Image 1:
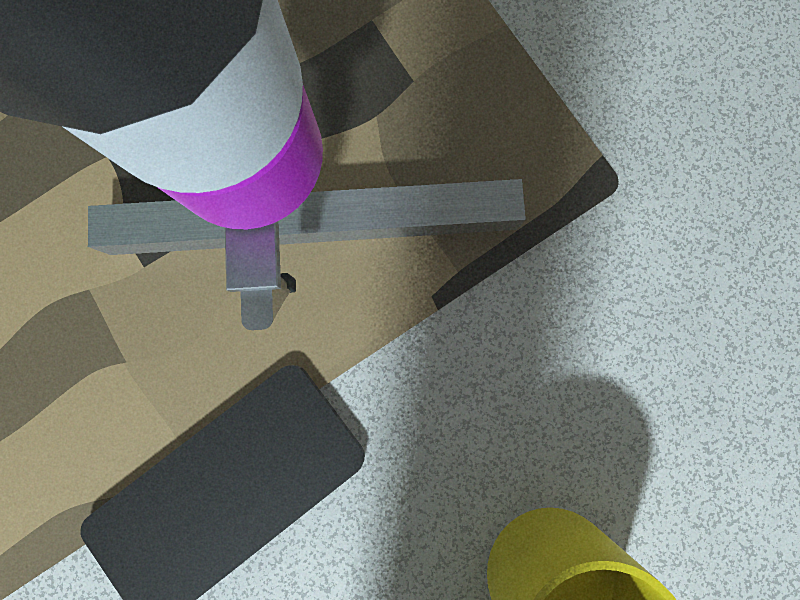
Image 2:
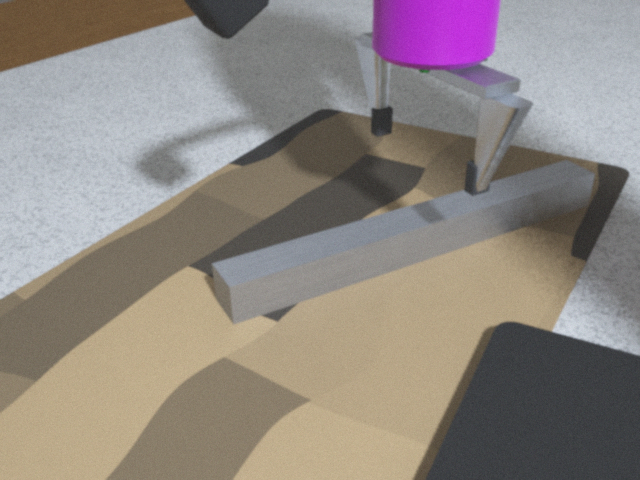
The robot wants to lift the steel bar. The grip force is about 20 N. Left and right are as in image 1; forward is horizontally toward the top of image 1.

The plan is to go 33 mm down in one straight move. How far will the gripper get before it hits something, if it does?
All the way
